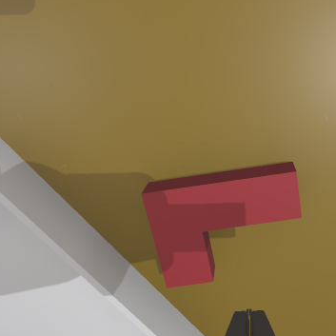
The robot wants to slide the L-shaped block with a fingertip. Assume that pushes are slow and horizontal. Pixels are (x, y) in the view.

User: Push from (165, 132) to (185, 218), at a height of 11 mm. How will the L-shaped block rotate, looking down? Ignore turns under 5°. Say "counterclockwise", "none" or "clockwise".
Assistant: counterclockwise
